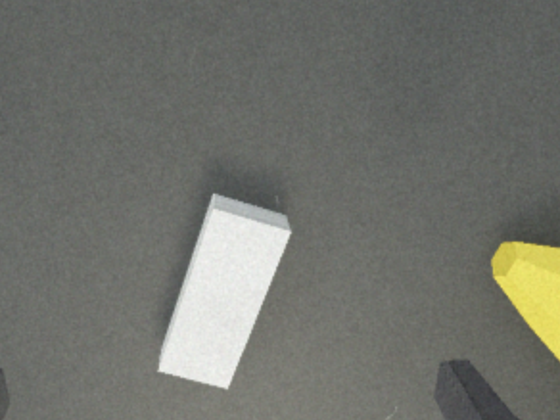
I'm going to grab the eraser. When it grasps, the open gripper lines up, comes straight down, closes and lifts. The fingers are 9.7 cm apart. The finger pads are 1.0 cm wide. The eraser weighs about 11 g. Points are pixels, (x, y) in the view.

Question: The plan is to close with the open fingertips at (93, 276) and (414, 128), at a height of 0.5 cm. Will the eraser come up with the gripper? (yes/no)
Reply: no
